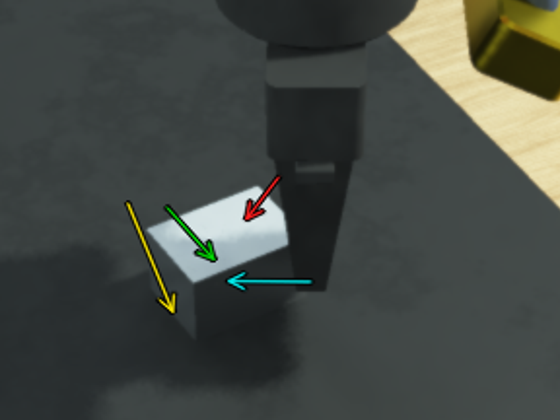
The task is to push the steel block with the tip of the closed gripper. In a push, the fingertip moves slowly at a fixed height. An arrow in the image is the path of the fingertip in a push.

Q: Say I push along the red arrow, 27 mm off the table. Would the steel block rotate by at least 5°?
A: No
